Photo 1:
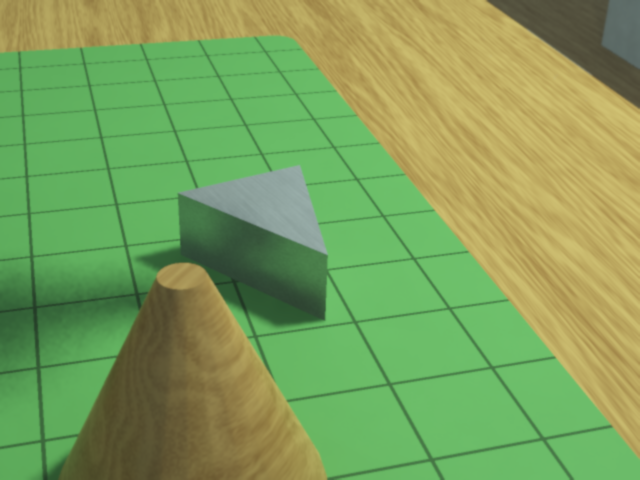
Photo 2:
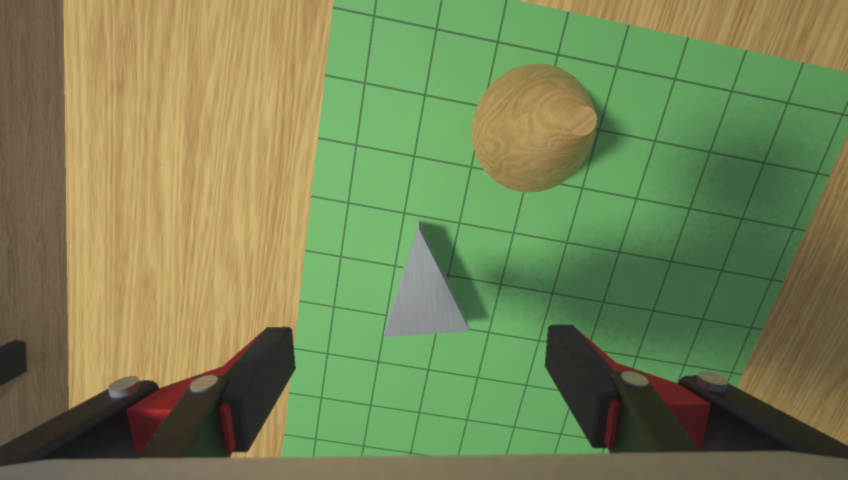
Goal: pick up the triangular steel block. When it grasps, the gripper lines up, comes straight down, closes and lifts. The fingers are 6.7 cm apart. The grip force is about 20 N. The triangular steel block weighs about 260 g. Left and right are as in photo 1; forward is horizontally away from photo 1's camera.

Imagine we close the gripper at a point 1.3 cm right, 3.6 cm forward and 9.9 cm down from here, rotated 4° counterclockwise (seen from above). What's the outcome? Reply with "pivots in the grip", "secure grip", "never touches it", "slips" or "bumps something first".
bumps something first
